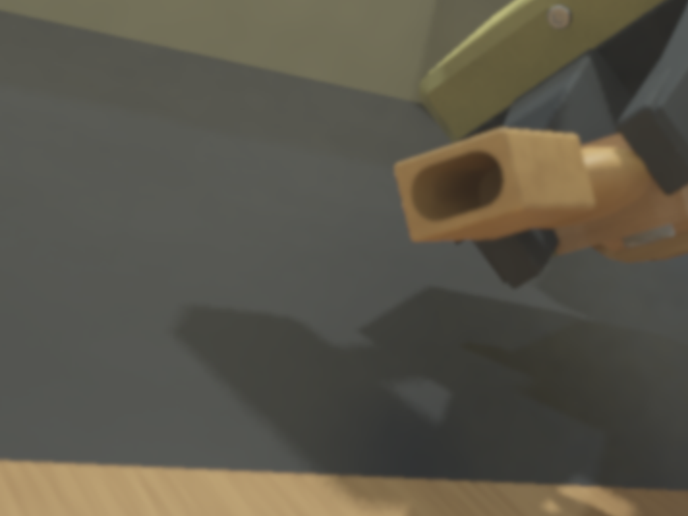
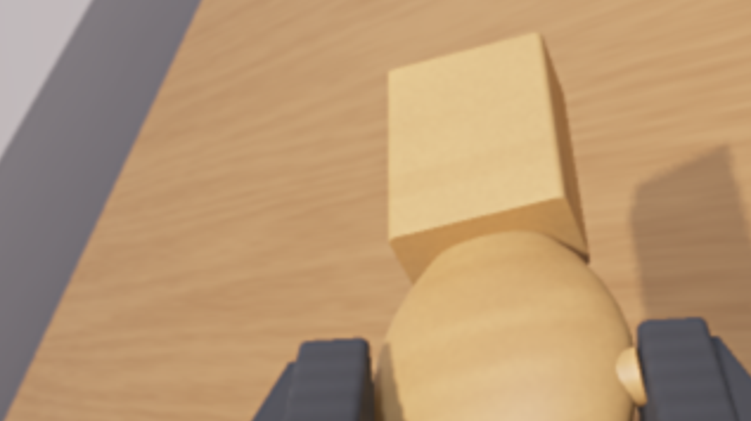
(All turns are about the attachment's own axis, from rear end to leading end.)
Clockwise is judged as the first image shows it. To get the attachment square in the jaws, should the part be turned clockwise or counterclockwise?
Counterclockwise

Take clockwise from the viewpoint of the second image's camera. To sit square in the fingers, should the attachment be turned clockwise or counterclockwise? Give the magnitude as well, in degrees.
Clockwise, 14°

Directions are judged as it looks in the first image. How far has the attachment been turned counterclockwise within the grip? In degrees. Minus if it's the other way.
-14

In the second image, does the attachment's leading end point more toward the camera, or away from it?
Away

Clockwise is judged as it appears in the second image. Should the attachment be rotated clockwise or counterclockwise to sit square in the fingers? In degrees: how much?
Clockwise, 14°
